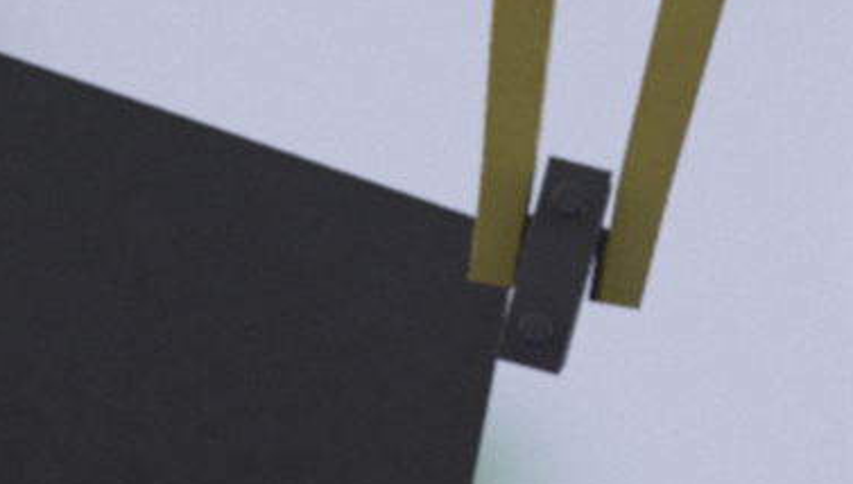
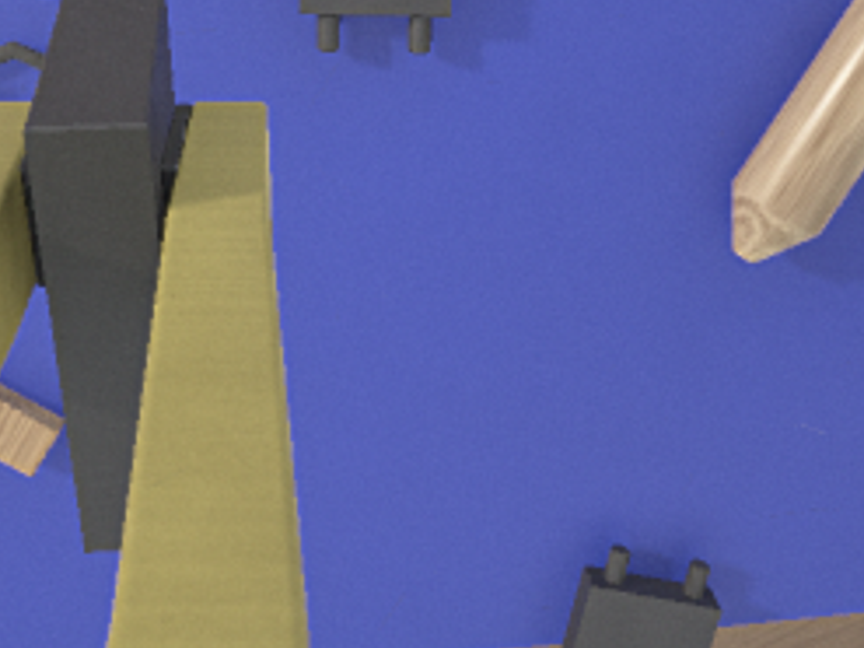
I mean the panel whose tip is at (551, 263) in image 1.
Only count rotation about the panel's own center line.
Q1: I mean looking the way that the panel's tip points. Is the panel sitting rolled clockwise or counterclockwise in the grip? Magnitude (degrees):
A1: counterclockwise, 4.9°
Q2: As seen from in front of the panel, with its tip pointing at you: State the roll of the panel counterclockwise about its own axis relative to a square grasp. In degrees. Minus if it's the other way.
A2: -4.9
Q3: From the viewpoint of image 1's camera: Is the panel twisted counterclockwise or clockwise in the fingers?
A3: clockwise
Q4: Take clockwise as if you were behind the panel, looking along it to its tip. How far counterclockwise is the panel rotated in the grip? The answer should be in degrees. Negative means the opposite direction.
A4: +4.9
